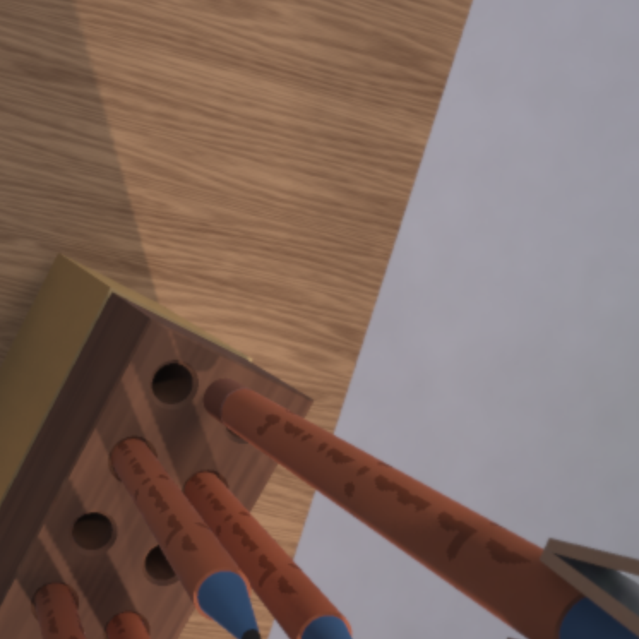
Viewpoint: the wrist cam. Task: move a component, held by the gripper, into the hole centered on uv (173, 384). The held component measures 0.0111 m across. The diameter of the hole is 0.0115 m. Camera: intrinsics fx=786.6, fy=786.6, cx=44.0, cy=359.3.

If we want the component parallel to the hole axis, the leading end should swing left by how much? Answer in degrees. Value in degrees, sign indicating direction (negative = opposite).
-2

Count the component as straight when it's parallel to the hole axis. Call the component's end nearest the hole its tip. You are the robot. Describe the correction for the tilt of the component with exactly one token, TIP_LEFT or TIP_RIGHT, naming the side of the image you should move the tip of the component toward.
TIP_RIGHT

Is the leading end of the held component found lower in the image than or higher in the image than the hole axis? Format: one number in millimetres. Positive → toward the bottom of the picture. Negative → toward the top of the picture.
2.0

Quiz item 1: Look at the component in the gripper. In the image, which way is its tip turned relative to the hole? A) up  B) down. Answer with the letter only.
B

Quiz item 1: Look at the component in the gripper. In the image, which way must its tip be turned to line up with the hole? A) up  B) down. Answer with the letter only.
A

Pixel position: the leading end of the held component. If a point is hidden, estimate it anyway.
(222, 397)

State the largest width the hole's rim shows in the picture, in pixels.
43

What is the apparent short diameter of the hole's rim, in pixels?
40

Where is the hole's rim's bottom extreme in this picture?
(172, 405)

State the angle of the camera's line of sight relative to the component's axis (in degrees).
26

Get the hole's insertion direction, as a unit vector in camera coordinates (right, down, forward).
[-0.12, -0.23, 0.97]

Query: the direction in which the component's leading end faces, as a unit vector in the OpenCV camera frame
[-0.17, -0.19, 0.97]

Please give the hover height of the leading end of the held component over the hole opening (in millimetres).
7.2

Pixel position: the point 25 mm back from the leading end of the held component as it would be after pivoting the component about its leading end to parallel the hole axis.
(258, 427)

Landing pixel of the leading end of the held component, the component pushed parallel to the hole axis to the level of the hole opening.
(212, 390)
